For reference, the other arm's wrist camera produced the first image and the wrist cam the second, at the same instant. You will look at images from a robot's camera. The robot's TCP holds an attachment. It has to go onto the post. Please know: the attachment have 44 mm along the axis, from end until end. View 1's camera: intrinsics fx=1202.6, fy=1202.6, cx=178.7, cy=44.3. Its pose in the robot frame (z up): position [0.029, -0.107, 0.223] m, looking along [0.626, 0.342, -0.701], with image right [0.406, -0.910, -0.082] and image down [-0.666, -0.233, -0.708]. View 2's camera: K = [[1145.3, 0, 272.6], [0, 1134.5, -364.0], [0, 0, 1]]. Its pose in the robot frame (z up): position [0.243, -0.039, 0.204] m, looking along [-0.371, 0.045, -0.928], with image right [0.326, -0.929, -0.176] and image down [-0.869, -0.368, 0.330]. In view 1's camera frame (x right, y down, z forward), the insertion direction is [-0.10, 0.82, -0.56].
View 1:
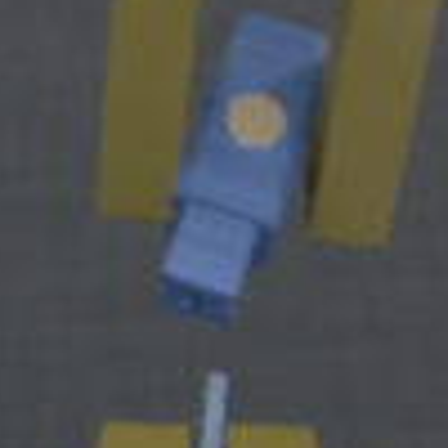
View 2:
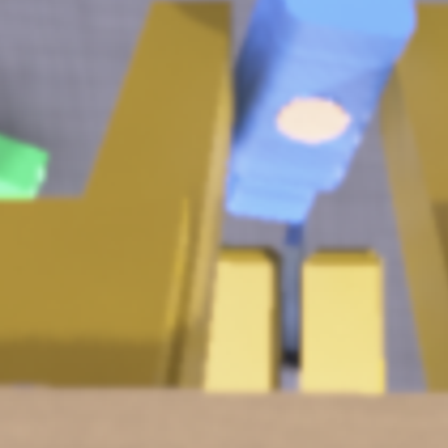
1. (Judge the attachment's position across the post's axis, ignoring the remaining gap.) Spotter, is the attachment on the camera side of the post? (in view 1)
No
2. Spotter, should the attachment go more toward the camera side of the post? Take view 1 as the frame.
Yes
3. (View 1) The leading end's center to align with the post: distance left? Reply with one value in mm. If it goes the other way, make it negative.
-4.5
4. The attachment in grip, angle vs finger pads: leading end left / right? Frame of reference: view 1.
Left
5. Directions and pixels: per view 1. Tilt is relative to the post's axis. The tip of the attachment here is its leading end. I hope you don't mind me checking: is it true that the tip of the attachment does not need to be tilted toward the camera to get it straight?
No
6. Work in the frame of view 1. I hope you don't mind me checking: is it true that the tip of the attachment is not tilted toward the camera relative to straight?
Yes
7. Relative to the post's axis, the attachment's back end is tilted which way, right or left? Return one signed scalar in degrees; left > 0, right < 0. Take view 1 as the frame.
-14
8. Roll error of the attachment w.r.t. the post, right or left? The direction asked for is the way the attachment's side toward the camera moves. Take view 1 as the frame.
Right
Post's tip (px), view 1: (219, 382)
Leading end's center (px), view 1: (194, 301)
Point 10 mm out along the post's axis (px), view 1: (225, 313)
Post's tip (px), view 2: (295, 226)
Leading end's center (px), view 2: (266, 168)
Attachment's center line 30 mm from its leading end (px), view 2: (318, 41)
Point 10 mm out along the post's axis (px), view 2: (296, 185)
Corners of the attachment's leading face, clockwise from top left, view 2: (232, 117), (302, 128), (302, 223), (226, 212)
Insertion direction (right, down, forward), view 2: [0.00, 0.86, 0.51]
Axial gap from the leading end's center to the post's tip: 11.7 mm
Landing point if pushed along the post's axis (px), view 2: (266, 217)
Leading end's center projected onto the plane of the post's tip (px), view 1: (186, 382)
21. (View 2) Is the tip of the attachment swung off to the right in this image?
No.
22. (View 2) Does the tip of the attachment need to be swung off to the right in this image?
Yes.
